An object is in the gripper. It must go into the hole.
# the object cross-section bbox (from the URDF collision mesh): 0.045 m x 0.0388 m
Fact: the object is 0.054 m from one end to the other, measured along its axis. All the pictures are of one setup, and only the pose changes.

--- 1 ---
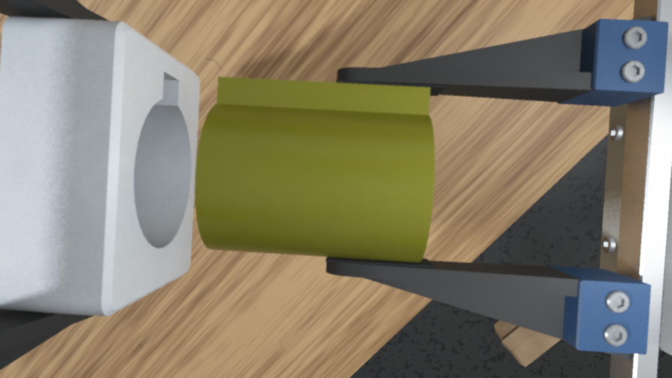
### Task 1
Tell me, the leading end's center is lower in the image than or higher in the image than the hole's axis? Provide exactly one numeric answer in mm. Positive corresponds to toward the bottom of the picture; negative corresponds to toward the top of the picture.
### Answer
0.0
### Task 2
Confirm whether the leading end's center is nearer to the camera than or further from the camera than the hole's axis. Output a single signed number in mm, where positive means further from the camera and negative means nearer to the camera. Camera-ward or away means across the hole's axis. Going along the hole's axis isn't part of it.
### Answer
0.0
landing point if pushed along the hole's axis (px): (166, 173)

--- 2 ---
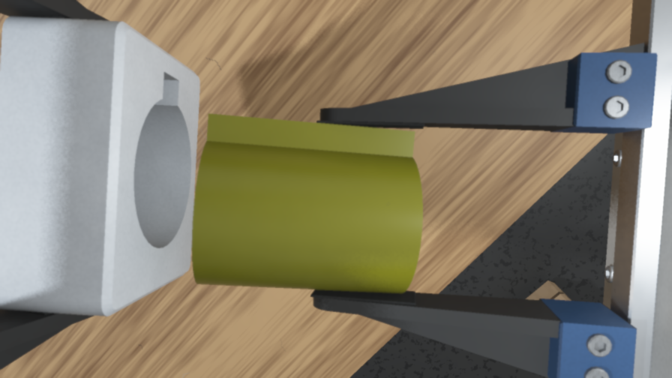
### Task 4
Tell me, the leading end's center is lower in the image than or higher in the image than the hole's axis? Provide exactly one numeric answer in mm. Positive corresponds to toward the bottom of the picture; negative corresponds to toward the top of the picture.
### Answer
9.3
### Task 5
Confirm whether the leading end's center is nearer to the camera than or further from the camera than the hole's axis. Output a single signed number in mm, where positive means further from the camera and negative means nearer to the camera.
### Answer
0.7
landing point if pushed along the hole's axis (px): (165, 208)

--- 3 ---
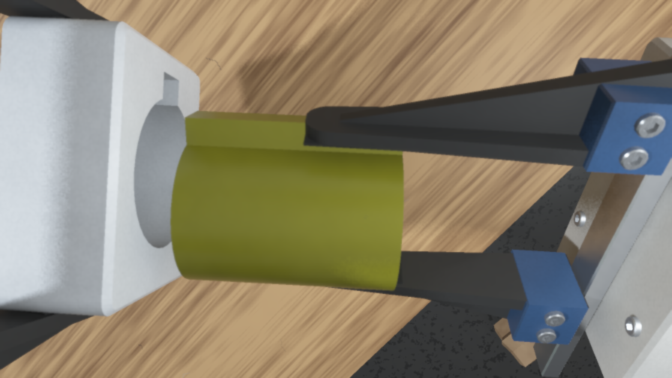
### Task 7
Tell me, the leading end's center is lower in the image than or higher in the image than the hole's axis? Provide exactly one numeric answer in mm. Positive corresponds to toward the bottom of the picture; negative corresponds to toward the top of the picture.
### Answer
8.6
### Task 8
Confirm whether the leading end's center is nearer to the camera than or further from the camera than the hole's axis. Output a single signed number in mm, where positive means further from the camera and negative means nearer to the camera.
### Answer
2.9
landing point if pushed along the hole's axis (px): (168, 205)

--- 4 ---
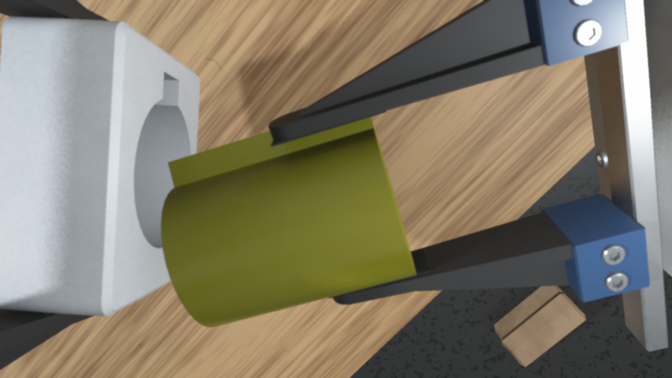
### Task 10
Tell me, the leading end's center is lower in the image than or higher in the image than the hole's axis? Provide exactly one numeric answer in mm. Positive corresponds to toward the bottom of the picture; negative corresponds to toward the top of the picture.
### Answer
21.1
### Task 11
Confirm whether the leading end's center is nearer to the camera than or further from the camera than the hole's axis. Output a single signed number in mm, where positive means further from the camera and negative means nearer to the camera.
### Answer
2.5
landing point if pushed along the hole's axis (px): (163, 252)

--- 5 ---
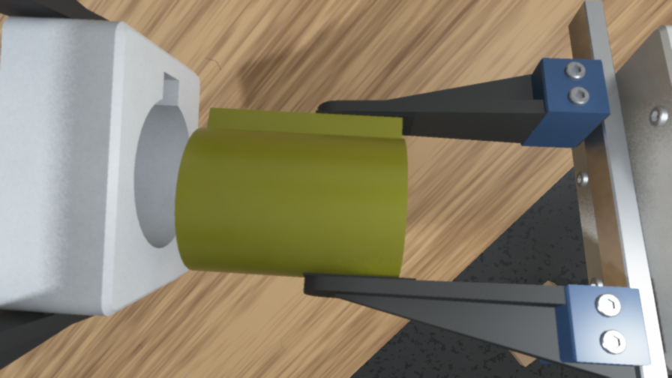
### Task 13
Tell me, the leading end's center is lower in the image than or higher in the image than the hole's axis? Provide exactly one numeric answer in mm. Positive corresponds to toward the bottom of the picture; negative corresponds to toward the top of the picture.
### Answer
6.2
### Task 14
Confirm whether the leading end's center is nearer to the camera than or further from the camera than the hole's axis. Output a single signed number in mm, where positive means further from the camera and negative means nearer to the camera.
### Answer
3.0
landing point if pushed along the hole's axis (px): (169, 196)
